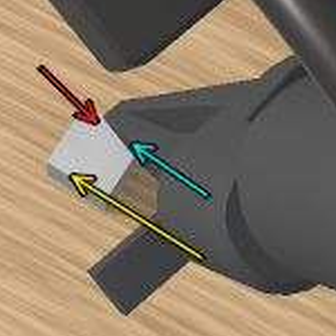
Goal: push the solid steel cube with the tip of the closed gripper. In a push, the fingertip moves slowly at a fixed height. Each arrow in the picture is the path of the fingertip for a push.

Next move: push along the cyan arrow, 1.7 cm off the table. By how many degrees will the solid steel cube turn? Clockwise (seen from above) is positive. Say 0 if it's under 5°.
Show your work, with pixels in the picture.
The push goes from (207, 195) to (134, 145).
In the picture, it goes mostly left.
The center of mass is at (95, 158).
The push's line passes above the center of mass.
Pushing left, above the center of mass, turns it counterclockwise.
Answer: -28
